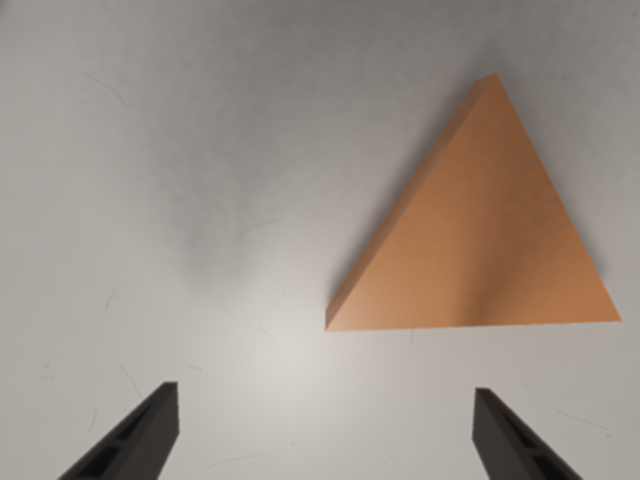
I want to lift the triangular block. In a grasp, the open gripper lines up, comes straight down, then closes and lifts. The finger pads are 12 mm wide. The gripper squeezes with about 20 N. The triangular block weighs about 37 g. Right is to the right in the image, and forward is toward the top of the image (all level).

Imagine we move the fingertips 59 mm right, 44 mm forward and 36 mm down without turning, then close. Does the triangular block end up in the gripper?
No.
